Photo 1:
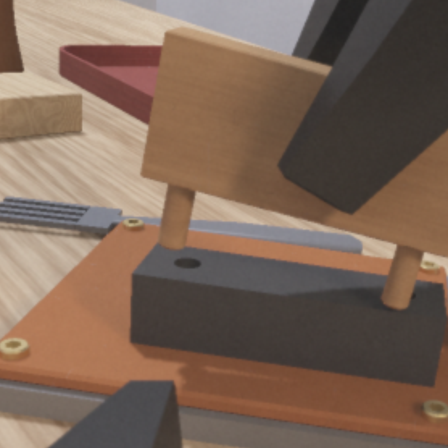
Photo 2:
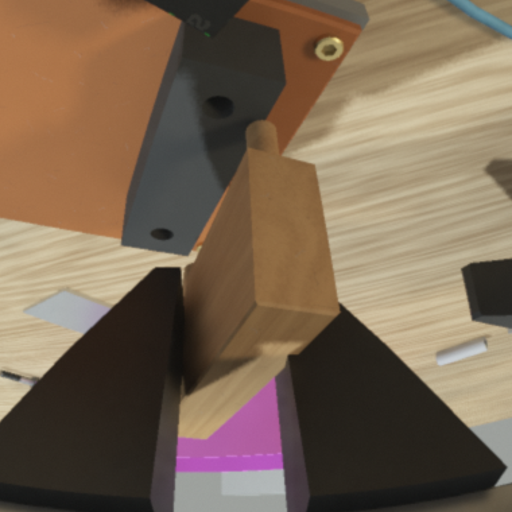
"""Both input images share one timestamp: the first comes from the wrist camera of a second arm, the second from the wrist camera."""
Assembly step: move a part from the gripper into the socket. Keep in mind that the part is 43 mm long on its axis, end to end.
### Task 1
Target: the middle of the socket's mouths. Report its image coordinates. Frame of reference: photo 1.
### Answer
[294, 278]
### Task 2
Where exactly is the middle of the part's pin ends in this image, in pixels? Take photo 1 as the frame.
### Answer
[282, 275]
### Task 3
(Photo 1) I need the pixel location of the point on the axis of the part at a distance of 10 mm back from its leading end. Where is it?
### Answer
[293, 230]
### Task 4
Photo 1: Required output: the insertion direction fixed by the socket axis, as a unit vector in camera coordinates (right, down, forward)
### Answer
[-0.12, 0.92, 0.38]
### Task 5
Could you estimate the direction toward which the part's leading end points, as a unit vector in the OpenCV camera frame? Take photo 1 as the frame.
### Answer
[-0.25, 0.91, 0.34]
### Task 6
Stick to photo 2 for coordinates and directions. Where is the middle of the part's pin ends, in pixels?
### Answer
[223, 209]
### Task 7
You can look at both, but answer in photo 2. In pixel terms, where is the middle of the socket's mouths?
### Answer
[185, 181]
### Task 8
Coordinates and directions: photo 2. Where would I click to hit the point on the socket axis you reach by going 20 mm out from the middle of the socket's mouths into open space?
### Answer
[181, 262]
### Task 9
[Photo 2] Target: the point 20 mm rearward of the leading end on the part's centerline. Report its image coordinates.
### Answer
[223, 285]
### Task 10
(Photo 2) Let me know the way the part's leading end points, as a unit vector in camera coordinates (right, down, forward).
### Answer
[-0.02, -0.74, 0.67]
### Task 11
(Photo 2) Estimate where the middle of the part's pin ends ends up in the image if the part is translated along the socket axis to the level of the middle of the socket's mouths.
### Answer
[222, 193]
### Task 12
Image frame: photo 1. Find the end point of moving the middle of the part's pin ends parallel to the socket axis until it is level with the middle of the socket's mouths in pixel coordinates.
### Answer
[280, 294]
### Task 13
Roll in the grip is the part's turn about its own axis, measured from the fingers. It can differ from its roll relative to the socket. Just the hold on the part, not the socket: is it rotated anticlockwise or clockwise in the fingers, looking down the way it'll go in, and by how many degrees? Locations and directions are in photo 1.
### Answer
Clockwise, 18.2°
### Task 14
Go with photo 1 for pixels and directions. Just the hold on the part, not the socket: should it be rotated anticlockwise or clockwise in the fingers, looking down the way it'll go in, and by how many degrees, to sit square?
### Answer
Anticlockwise, 18.2°
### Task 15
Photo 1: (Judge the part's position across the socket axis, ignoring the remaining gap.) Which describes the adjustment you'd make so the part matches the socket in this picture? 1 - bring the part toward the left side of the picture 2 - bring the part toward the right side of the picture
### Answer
2
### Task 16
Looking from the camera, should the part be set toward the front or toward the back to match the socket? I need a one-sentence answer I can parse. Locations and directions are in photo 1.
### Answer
It should be set toward the back.
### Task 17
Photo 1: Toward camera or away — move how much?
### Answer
9 mm away from the camera.
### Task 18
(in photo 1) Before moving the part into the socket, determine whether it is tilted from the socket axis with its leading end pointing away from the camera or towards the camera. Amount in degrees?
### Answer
1.8 degrees towards
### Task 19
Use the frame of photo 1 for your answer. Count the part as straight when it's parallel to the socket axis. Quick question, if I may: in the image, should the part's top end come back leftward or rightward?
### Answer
It should come back 7.4° leftward.
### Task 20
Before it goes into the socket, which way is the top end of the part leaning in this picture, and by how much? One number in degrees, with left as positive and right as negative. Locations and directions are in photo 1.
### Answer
-7.4°
